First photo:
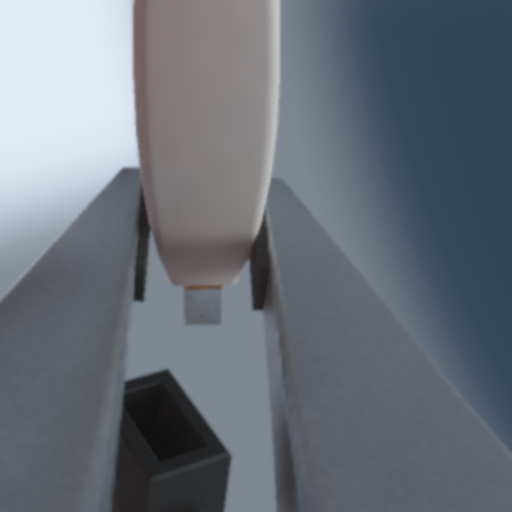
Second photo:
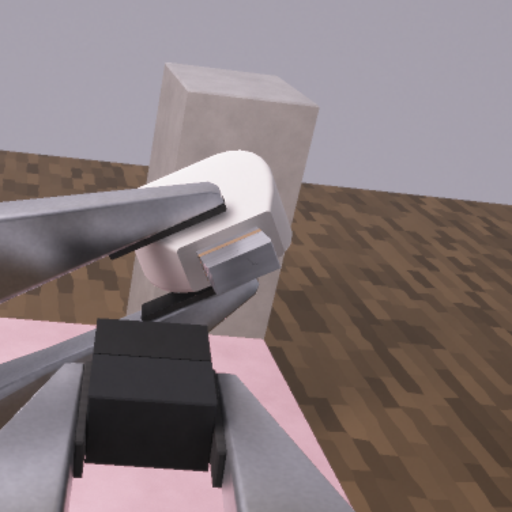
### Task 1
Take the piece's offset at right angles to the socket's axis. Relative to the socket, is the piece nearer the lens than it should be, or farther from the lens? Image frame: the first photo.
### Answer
Farther
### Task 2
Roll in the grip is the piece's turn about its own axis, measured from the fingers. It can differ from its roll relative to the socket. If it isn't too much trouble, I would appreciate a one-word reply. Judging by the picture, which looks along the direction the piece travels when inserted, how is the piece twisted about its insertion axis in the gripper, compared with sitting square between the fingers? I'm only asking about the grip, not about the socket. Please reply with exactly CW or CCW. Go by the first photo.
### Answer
CCW
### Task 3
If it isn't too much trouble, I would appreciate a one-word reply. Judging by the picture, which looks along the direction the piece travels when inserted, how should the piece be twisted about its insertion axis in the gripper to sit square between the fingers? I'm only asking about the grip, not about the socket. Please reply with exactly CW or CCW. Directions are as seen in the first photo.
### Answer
CW
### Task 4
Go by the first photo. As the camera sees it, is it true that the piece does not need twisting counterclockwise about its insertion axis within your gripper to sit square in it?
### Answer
Yes
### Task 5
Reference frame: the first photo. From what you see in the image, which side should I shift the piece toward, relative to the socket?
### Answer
The left
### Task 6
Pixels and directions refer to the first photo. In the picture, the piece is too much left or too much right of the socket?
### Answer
Too much right
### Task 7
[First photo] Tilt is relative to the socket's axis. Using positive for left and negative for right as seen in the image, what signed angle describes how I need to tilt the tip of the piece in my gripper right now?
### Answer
4°
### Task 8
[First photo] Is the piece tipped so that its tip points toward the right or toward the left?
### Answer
Its tip points toward the right.
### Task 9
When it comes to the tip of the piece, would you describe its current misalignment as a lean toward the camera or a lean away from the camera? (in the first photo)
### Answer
Away
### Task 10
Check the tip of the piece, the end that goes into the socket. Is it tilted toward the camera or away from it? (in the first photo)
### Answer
Away from it
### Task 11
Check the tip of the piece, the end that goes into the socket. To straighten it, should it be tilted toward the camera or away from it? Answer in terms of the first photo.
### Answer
Toward the camera
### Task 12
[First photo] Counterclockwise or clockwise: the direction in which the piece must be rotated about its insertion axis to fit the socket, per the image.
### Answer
counterclockwise
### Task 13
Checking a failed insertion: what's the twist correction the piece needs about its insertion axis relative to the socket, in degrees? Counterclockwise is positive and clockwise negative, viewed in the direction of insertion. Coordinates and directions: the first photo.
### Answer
26°
